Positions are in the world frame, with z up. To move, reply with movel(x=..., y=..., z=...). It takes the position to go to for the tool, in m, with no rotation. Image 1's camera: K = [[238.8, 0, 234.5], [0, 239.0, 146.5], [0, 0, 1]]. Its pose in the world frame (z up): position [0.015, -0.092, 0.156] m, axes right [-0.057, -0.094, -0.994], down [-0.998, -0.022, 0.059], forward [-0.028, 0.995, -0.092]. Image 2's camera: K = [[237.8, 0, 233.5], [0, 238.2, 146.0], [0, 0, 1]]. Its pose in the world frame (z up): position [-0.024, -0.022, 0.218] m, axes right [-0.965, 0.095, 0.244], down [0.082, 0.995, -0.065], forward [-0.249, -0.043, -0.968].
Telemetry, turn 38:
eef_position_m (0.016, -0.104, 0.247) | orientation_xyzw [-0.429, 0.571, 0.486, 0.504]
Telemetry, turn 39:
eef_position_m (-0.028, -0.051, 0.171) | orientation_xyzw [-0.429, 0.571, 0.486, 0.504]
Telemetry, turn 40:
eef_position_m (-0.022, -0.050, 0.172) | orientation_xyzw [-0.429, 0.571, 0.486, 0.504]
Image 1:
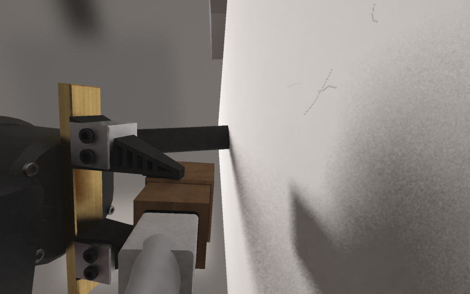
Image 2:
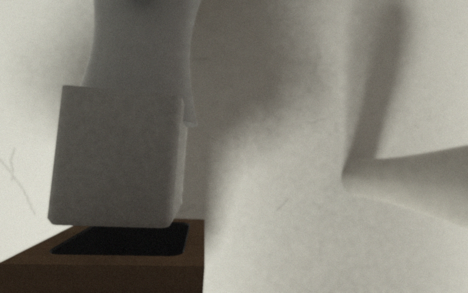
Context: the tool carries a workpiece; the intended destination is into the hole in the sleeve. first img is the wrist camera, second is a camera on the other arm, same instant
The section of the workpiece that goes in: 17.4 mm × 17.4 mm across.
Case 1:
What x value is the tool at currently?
-0.022 m
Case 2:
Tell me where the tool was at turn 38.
(0.016, -0.104, 0.247)
